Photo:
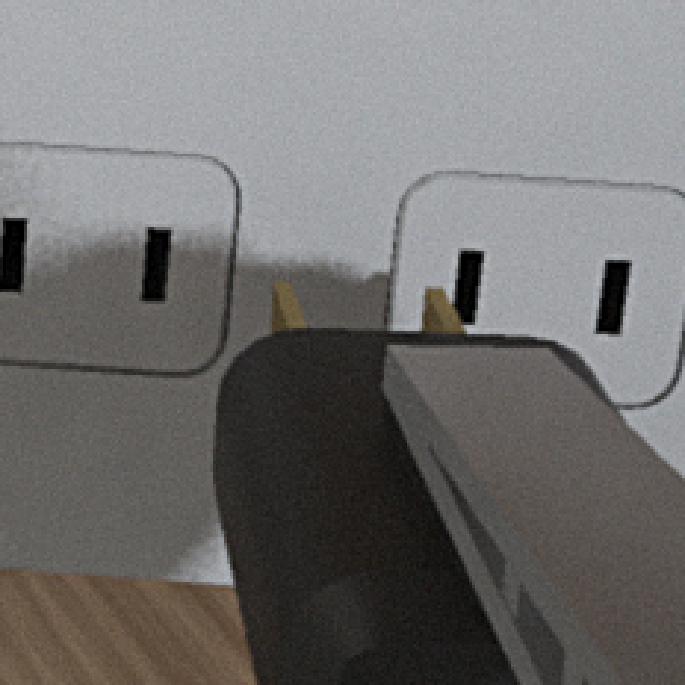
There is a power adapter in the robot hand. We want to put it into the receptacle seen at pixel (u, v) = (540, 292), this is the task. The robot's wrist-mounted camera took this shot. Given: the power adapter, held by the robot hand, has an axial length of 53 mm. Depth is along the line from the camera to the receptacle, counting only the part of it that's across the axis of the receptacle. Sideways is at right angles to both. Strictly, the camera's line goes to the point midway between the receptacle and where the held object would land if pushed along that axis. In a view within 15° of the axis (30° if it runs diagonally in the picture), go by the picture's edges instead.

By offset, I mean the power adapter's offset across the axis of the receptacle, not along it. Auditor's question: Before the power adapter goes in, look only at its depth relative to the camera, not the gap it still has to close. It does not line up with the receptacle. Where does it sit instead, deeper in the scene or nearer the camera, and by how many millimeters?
Nearer the camera, 8.3 mm

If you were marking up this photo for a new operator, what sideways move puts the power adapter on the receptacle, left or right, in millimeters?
Right, 15.2 mm
